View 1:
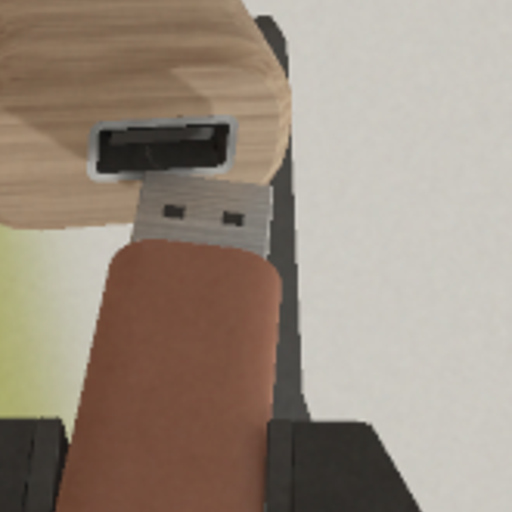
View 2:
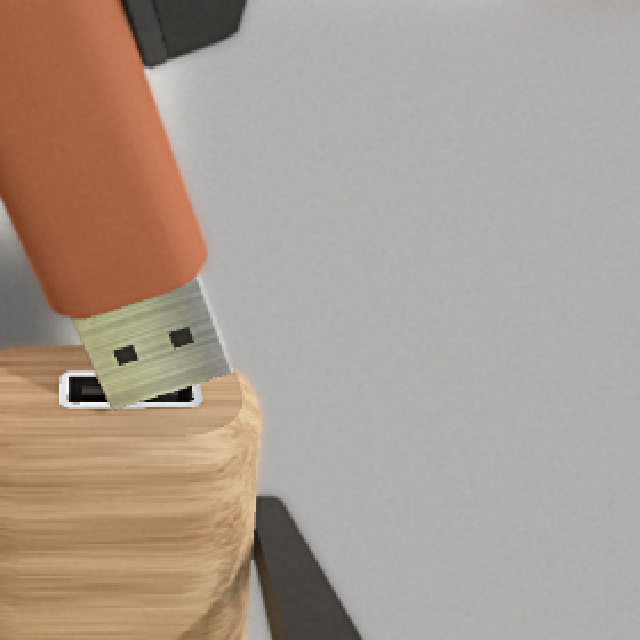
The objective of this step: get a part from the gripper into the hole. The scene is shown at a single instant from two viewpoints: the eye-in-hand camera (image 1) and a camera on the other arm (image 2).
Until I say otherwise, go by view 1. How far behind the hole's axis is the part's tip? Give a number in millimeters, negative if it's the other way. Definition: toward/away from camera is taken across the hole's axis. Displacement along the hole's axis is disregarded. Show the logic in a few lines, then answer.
View 1: tip at [207, 195], hole at [163, 148]
View 2: tip at [170, 378], hole at [130, 388]
Let g be the gap along the axis, d the offset away from view 1's camera, and s the offset to the right in view 1
s ≈ 1.9 mm
In view 1 it looks 5.6 mm out along the axis: 0.58 g + 0.82 d - 0.01 s = 5.6
In view 2 it looks 1.0 mm out along the axis: 0.83 g - 0.49 d + 0.25 s = 1.0
Solving: g = 3.3 mm, d = 4.5 mm
=> 4.5

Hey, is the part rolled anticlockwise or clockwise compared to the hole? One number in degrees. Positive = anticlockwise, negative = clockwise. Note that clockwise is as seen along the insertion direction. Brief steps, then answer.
Across its tip, its midline runs from [143, 187] to [271, 203]
Matched to the hole, that would run from [143, 186] to [271, 204]
So it's rolled about 1° anticlockwise
=> 1

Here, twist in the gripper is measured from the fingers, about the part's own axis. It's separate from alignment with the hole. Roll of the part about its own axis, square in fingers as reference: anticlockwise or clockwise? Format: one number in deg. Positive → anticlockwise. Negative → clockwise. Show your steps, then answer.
Across its tip, its midline runs from [143, 187] to [271, 203]
Square in the fingers, that would run from [143, 193] to [271, 197]
So it's rolled about 6° clockwise
=> -6

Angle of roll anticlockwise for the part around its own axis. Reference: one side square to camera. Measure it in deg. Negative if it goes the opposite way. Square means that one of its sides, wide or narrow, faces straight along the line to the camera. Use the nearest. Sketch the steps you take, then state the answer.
Across its tip, its midline runs from [143, 187] to [271, 203]
Square to the camera, that would run from [143, 186] to [271, 205]
So it's rolled about 2° anticlockwise
=> 2

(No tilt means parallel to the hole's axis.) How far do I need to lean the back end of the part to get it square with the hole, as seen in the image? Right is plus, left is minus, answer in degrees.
20°

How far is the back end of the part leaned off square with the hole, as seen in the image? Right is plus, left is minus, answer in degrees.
-20°
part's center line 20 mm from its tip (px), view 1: [185, 345]
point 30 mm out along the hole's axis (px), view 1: [253, 355]
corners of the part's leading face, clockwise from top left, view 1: [144, 168], [274, 184], [269, 221], [142, 206]
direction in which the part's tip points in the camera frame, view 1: [0.03, -0.64, 0.77]
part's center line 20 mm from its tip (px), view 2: [98, 202]
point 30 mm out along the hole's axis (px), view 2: [131, 97]
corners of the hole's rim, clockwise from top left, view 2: [68, 376], [189, 375], [194, 402], [67, 403]
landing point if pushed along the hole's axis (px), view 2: [169, 408]
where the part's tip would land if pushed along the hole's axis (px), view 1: [198, 176]

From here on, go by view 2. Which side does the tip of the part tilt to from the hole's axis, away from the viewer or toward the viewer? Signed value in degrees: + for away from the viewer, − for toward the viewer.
7

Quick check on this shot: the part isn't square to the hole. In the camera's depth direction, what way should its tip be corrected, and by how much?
Toward the camera, 7°
